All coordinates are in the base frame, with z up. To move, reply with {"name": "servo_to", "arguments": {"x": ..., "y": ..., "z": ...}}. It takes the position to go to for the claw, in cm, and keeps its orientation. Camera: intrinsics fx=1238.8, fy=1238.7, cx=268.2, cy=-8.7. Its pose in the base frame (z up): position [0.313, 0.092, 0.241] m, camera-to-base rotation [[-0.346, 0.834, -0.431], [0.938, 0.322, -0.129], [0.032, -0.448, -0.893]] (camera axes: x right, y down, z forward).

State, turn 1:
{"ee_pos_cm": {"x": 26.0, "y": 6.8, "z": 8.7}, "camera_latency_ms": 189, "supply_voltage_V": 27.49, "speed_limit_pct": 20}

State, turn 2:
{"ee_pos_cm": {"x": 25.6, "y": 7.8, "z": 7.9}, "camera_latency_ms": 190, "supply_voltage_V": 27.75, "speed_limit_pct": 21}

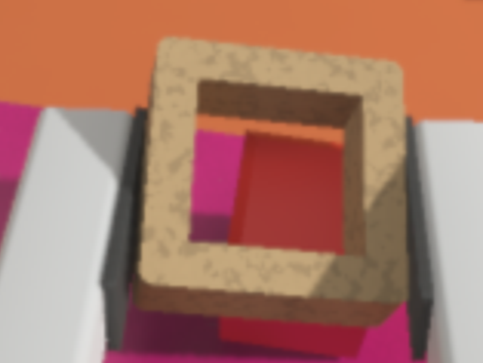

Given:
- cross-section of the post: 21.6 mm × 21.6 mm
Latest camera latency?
190 ms

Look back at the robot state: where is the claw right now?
{"x": 25.6, "y": 7.8, "z": 7.9}

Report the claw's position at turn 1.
{"x": 26.0, "y": 6.8, "z": 8.7}

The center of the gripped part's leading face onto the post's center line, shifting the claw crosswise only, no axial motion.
{"name": "servo_to", "arguments": {"x": 25.3, "y": 8.4, "z": 7.9}}
